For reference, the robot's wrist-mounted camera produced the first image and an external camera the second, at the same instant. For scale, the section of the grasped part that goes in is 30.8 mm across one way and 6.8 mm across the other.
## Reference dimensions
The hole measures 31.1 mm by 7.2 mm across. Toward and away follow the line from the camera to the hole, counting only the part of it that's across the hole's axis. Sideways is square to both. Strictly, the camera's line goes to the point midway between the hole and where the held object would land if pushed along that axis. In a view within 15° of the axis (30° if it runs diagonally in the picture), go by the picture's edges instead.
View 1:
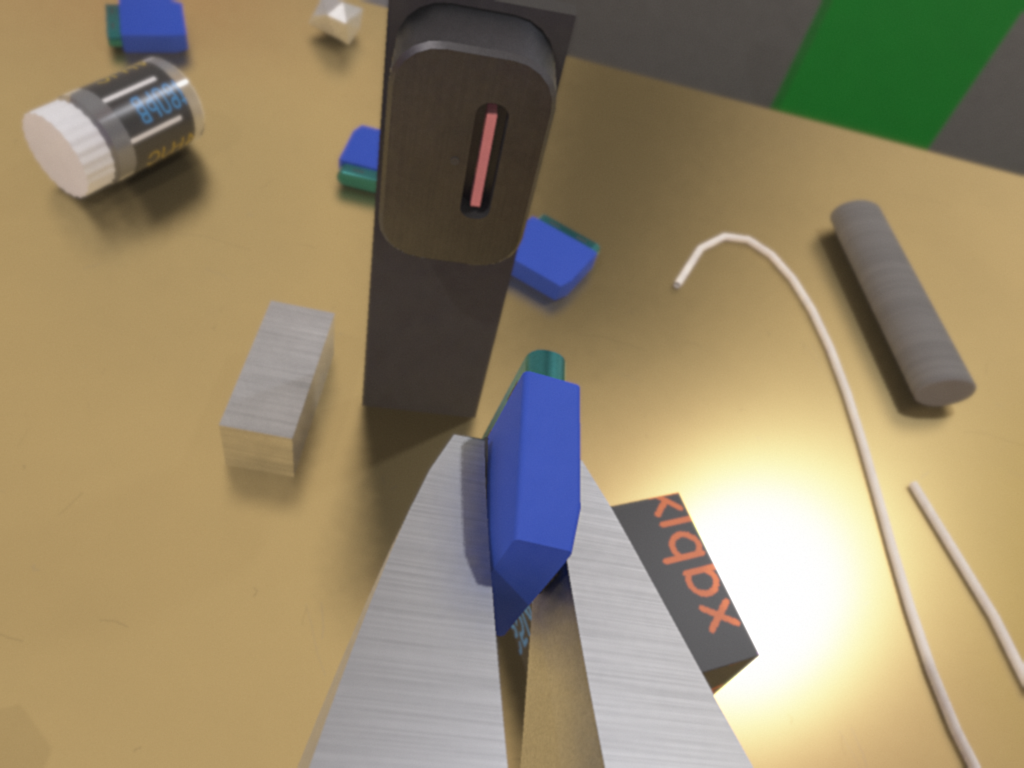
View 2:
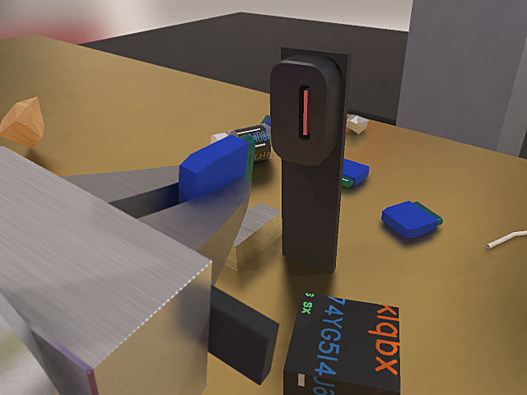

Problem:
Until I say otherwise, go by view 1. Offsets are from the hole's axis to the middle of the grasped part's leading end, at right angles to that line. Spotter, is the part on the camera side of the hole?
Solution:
No
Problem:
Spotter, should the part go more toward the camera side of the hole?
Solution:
Yes
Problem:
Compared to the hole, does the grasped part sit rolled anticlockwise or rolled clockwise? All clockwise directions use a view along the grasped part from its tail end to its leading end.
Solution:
Clockwise
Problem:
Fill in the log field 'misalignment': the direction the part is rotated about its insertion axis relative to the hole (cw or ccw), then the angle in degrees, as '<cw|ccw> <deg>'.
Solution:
cw 9
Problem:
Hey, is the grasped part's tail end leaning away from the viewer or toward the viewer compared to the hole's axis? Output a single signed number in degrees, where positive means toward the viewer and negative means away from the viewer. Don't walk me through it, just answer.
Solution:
2
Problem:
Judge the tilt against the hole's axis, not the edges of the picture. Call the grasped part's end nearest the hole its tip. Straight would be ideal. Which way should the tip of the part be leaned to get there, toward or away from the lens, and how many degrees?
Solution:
Toward the lens, 2°
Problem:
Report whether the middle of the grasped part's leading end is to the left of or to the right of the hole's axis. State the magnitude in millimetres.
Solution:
Right, 8 mm
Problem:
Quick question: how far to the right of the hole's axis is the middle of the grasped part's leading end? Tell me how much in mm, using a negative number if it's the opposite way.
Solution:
8
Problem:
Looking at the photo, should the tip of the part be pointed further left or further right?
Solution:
It should be pointed further left.
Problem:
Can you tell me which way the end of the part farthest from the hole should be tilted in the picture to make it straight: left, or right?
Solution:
Right
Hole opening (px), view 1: [483, 164]
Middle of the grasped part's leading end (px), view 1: [519, 407]
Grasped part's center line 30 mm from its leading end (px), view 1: [510, 562]
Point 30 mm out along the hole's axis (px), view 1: [479, 255]
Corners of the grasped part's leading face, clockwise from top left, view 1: [531, 344], [571, 355], [508, 459], [474, 451]
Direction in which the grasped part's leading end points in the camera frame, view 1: [0.05, -0.75, 0.66]
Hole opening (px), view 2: [304, 113]
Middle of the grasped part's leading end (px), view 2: [246, 168]
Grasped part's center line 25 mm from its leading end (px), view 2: [205, 192]
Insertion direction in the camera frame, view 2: [0.53, -0.45, 0.72]
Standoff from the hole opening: 67 mm
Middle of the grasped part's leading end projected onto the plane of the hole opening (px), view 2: [317, 116]
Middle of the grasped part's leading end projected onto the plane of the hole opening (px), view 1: [517, 170]
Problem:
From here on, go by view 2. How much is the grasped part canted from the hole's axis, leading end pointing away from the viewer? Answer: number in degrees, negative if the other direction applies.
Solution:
-1
